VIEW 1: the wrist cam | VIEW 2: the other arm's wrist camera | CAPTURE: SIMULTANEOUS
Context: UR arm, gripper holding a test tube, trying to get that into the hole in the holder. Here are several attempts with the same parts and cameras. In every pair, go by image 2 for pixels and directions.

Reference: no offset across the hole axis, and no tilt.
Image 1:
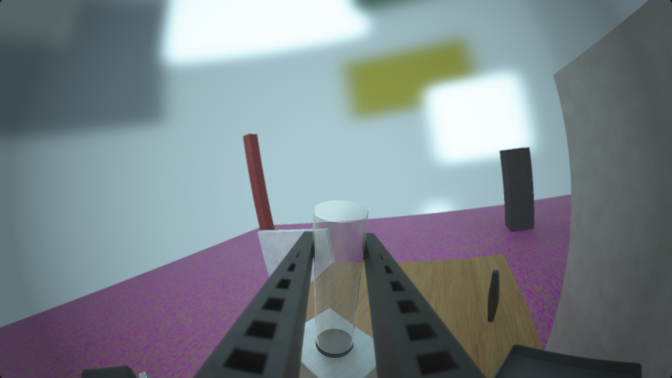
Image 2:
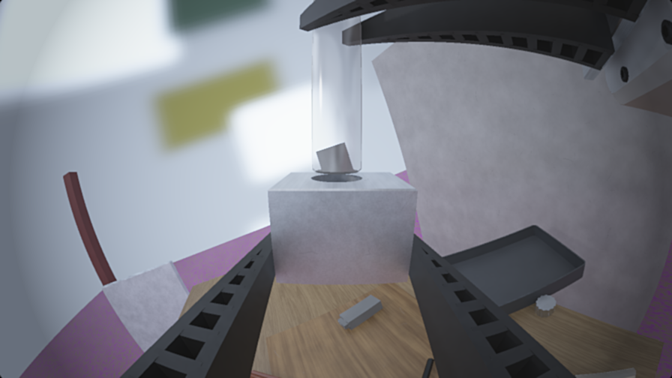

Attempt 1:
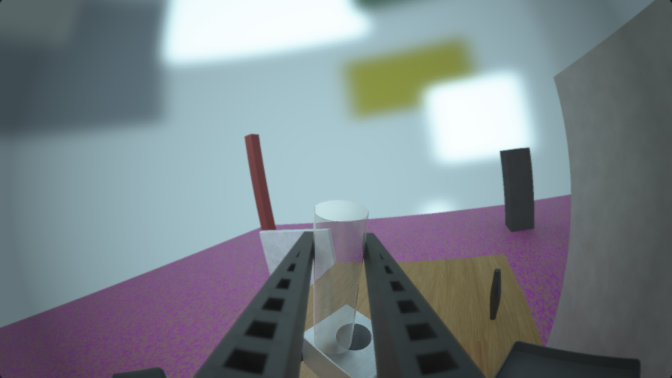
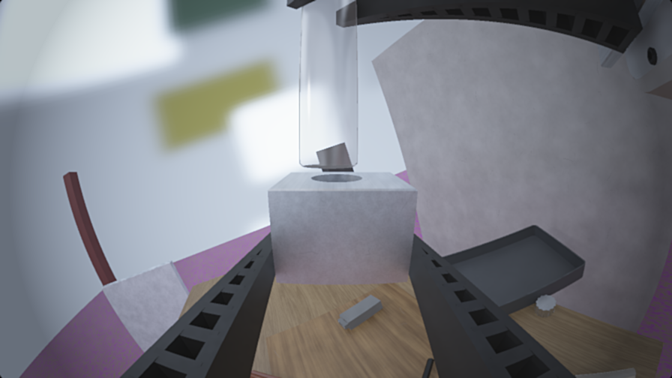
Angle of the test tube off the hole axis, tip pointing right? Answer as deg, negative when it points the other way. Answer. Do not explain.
-0.1
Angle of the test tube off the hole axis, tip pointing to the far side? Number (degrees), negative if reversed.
-1.3
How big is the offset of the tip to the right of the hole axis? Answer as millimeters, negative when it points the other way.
-3.1
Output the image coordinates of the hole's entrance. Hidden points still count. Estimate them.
(336, 177)
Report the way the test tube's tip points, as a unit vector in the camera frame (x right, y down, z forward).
[0.00, 0.98, 0.19]
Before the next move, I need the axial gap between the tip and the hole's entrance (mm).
6.4 mm

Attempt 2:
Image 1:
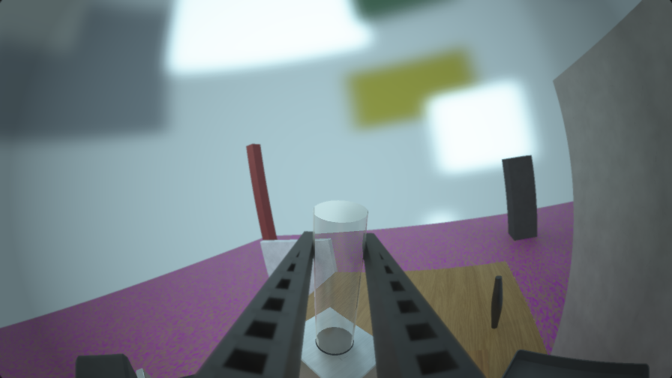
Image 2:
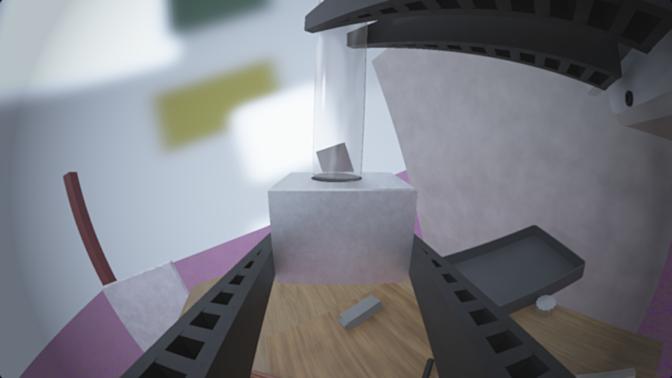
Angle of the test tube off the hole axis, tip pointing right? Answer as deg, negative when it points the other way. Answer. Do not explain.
-2.1
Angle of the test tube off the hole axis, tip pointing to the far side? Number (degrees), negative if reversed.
1.7
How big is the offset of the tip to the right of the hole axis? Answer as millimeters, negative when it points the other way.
0.0
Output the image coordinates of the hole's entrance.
(336, 177)
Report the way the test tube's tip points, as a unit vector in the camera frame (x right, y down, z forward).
[-0.04, 0.97, 0.24]
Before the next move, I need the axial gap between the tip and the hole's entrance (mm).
0.6 mm

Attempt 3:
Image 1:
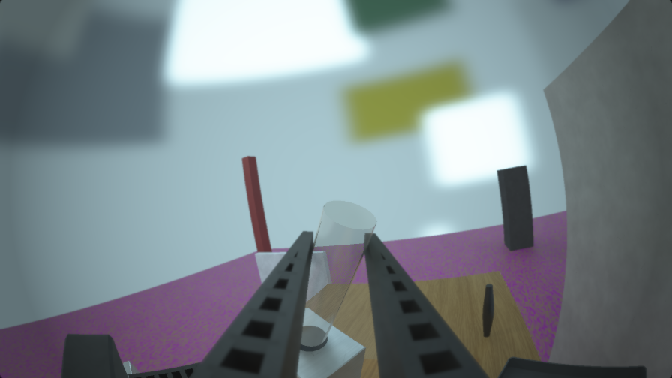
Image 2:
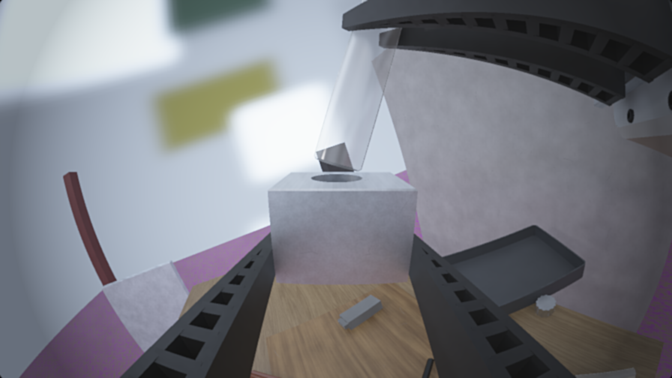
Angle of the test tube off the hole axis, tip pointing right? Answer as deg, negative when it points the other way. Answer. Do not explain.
-16.1
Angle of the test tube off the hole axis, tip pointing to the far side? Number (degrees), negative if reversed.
-2.8
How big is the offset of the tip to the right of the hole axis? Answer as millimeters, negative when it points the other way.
0.1
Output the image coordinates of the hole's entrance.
(336, 177)
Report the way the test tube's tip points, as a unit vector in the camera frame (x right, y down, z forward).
[-0.28, 0.95, 0.15]
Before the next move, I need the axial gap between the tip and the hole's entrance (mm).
5.2 mm

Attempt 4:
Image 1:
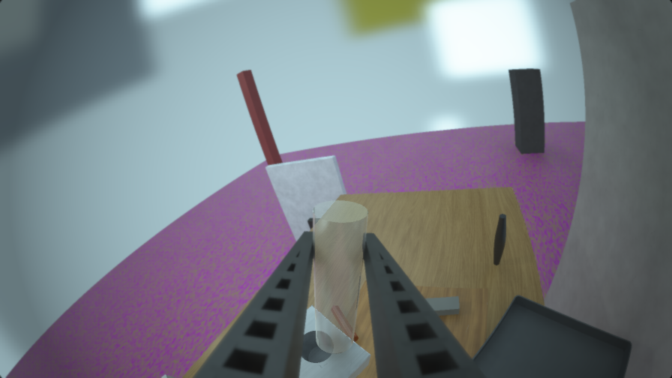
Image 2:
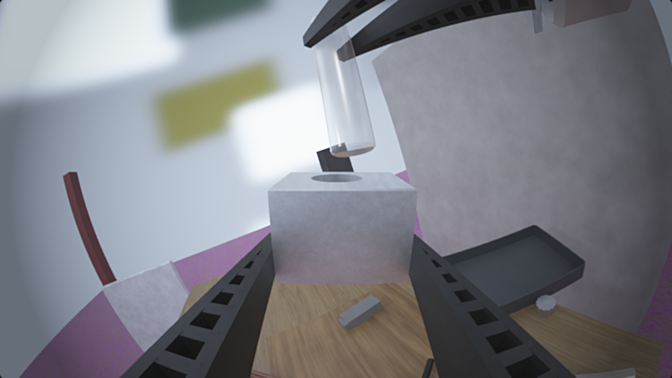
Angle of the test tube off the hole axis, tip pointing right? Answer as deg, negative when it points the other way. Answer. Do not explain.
9.9
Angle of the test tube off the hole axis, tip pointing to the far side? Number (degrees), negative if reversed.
-17.6
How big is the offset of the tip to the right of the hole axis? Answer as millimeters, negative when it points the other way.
7.1
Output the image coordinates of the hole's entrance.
(336, 177)
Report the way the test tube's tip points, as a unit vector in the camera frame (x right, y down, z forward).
[0.16, 0.98, -0.10]
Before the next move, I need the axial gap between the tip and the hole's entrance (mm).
10.1 mm

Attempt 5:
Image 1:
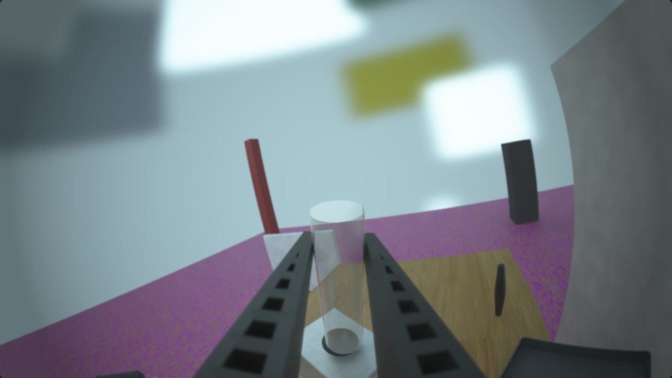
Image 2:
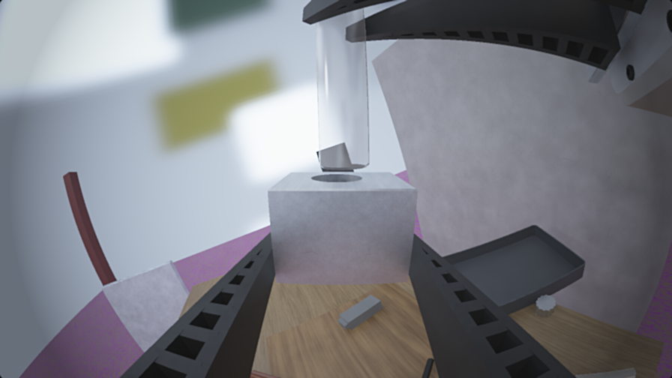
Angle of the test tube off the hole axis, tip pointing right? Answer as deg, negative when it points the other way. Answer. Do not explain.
1.6
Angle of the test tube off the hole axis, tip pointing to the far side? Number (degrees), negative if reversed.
1.5
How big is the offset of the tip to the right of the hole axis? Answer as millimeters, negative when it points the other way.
3.1
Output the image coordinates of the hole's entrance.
(336, 177)
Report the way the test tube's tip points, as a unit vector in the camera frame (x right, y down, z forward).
[0.03, 0.97, 0.23]
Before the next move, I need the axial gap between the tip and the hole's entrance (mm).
4.5 mm
